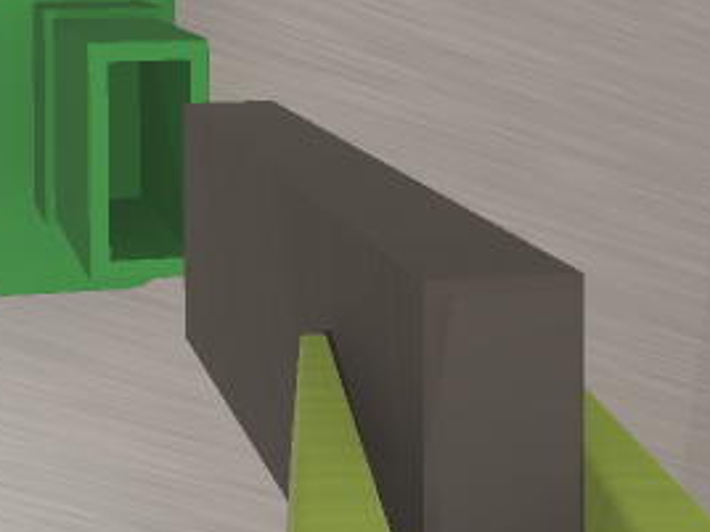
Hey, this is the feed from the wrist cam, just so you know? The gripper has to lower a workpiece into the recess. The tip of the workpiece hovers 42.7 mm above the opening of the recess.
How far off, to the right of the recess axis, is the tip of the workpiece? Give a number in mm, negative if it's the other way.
+2.3
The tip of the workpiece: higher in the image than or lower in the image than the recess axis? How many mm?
0.4 mm higher
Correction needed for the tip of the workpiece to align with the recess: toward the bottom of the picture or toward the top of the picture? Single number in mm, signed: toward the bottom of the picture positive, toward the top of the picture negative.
+0.4
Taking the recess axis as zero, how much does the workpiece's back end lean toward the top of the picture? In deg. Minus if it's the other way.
0
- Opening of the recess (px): (150, 159)
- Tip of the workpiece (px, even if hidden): (227, 216)
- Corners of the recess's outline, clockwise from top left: (107, 61), (190, 59), (192, 257), (109, 261)
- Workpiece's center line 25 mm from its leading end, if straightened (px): (281, 266)
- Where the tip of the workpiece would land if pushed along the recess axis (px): (162, 157)
